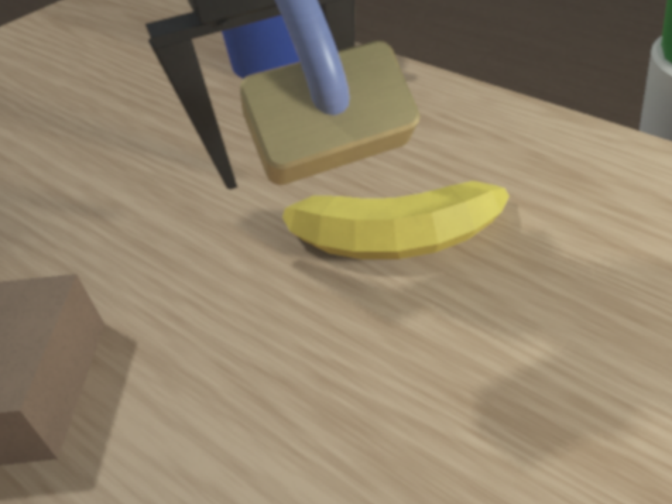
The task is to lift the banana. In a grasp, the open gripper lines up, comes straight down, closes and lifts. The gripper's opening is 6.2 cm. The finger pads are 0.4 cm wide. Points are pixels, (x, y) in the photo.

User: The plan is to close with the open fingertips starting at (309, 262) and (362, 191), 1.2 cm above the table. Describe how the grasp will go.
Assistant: It's held firmly, and lifts cleanly.
